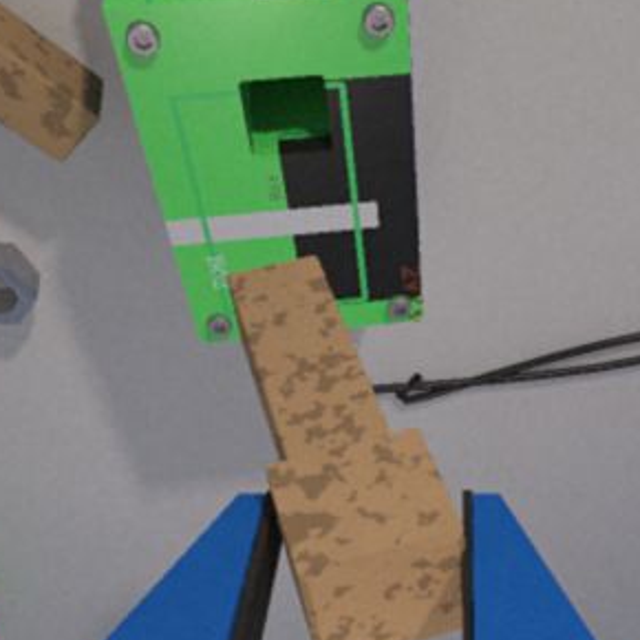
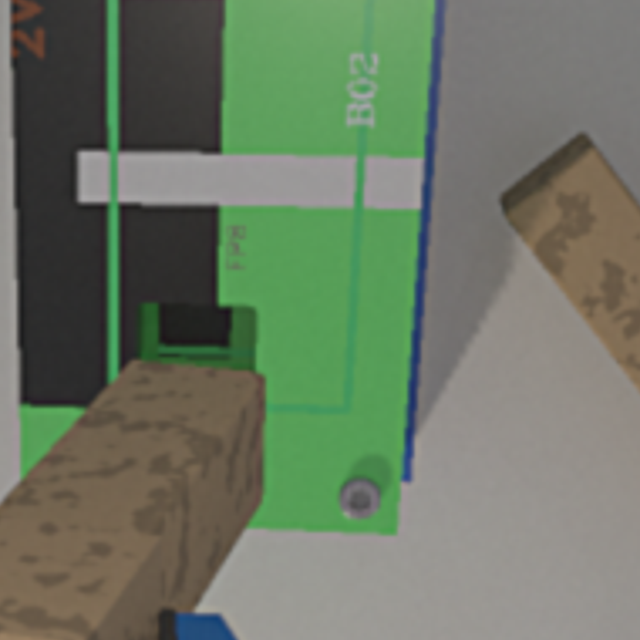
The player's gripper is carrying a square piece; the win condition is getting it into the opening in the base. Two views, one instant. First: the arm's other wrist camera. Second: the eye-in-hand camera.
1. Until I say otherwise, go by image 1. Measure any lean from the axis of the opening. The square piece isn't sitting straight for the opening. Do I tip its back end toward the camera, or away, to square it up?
Away

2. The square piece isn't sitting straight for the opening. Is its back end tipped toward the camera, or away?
Toward

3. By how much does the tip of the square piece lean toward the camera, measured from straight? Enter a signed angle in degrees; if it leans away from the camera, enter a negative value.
-6°

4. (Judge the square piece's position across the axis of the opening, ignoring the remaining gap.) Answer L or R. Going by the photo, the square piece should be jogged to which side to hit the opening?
R

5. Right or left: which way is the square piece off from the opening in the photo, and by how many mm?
Left, 3.8 mm

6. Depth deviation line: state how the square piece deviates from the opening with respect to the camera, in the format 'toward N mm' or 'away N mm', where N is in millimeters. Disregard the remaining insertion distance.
away 5.3 mm

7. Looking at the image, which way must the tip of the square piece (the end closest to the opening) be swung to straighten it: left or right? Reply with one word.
right

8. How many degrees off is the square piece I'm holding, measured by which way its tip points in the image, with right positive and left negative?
-10°

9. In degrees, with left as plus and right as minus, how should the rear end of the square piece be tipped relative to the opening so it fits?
+10°
